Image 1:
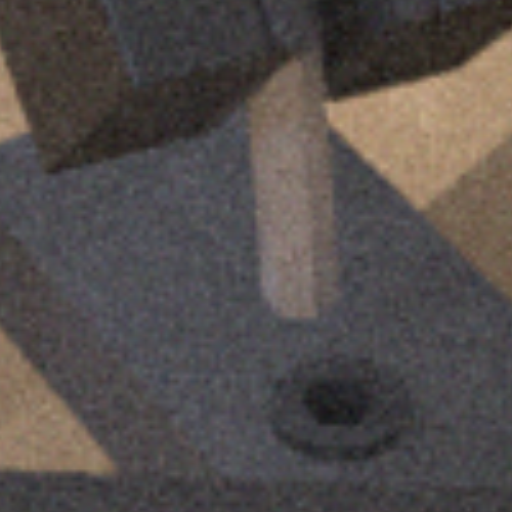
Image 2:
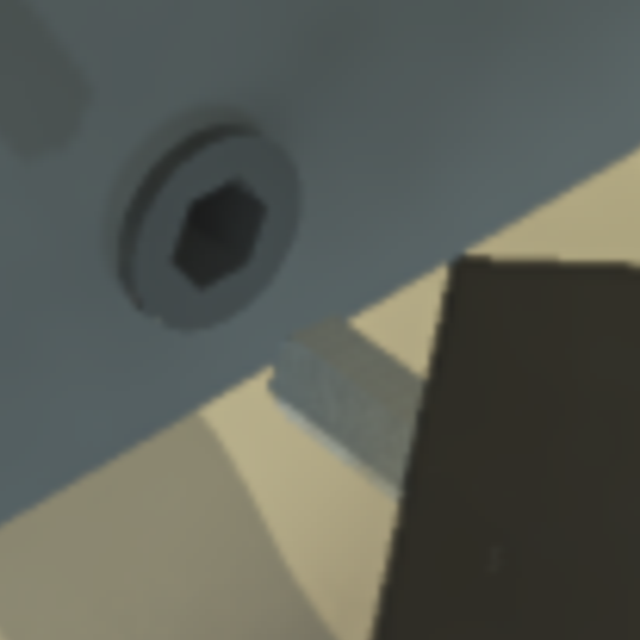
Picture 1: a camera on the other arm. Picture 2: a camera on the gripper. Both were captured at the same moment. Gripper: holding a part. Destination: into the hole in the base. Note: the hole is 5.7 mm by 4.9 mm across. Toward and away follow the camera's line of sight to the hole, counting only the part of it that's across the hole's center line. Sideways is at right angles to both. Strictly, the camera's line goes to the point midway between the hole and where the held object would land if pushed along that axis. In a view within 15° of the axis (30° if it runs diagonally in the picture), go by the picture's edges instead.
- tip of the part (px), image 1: [301, 299]
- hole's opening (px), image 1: [340, 401]
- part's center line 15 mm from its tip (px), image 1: [287, 119]
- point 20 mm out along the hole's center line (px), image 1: [338, 163]
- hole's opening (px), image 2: [219, 233]
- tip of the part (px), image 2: [307, 363]
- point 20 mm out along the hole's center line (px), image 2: [514, 427]
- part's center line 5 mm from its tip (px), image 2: [380, 418]
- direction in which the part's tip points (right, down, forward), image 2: [-0.68, -0.34, 0.65]
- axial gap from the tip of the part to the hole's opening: 8.3 mm
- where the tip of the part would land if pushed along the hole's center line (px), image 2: [191, 284]
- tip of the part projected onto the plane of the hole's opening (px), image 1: [302, 395]
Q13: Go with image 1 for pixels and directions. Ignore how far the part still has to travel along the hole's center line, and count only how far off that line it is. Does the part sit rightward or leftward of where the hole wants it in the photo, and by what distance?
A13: Leftward, 2.5 mm
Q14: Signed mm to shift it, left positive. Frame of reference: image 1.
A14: -2.5 mm
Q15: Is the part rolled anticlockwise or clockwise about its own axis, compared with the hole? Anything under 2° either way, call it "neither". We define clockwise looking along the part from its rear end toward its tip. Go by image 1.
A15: clockwise
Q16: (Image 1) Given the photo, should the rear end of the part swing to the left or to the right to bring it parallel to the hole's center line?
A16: right
